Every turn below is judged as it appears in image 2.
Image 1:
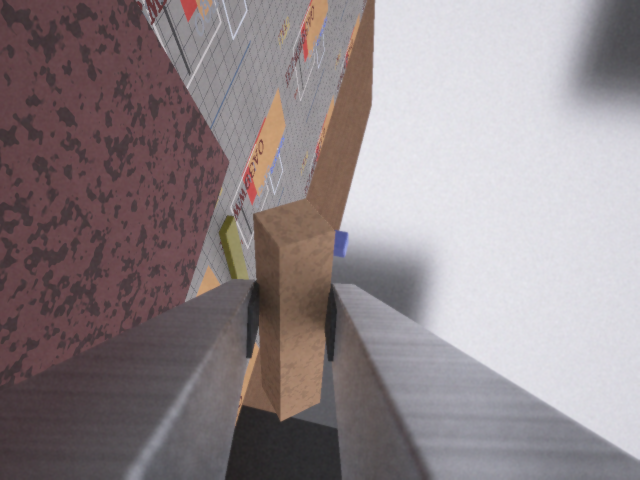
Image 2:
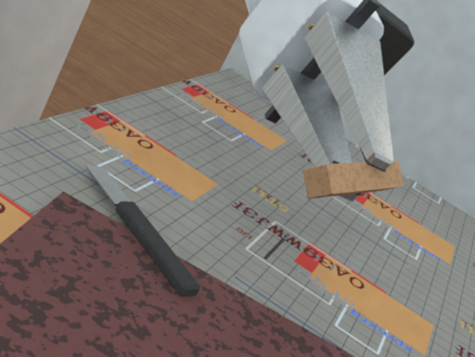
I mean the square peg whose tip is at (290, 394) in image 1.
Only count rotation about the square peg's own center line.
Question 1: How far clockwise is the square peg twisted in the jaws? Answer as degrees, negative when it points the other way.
29.4

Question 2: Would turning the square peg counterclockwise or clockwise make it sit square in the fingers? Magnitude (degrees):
Counterclockwise, 29.4°
